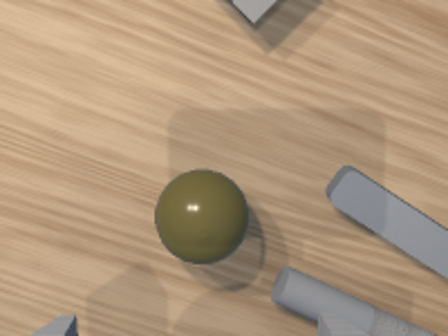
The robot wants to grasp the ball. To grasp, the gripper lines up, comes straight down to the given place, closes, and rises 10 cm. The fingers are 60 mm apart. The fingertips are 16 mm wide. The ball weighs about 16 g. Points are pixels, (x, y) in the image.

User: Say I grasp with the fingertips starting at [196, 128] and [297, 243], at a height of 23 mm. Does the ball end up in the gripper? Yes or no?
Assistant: No
